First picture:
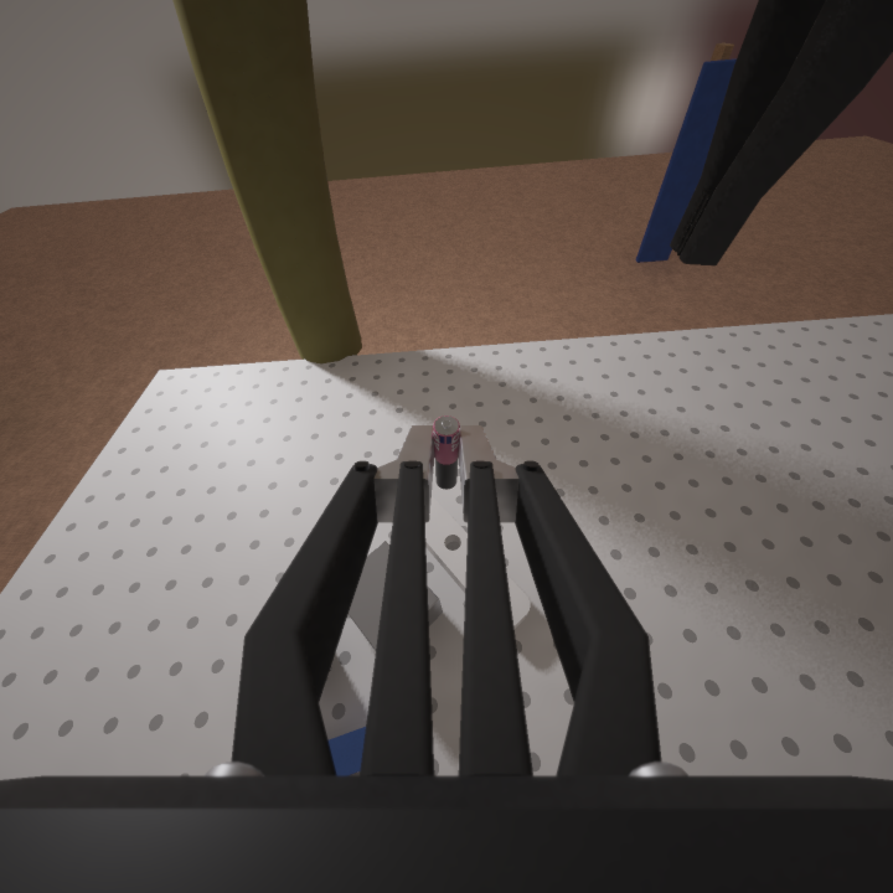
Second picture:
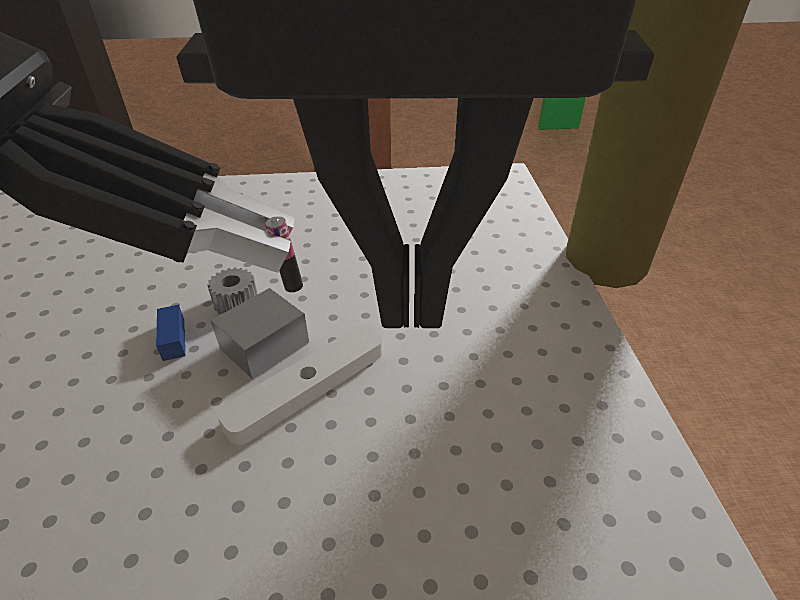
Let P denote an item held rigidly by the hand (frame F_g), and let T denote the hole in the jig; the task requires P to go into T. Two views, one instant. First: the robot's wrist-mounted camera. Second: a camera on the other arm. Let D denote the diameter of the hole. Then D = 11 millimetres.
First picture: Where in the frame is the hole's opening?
[452, 542]
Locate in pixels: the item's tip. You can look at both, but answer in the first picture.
[446, 480]
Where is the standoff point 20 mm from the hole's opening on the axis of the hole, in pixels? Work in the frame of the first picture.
[451, 528]
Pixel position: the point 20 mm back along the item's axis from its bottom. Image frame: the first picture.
[446, 458]
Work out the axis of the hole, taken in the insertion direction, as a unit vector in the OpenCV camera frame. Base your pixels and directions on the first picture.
[0.06, 0.62, 0.78]
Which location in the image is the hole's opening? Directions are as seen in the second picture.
[307, 372]
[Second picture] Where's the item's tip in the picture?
[294, 286]
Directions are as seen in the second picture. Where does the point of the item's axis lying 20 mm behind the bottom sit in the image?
[285, 258]
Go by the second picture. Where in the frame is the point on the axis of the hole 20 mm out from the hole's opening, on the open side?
[304, 351]
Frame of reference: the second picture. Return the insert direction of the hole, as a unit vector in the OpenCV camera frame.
[0.00, 0.76, 0.65]
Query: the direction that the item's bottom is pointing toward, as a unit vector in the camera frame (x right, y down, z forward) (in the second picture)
[0.07, 0.72, 0.69]
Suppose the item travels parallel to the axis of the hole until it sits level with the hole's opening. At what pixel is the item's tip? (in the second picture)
[308, 372]
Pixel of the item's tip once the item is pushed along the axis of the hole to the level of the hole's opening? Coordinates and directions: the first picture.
[452, 541]
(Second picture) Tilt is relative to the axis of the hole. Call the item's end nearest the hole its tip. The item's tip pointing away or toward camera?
away
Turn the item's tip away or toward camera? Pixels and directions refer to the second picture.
toward
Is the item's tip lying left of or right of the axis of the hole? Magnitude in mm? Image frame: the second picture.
1 mm right
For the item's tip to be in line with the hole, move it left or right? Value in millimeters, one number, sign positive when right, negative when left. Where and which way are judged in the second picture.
-1
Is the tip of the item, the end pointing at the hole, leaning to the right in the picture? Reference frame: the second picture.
Yes
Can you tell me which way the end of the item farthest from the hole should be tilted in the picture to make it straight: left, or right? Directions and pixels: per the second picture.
Right
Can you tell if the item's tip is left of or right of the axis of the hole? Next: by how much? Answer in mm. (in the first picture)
0 mm
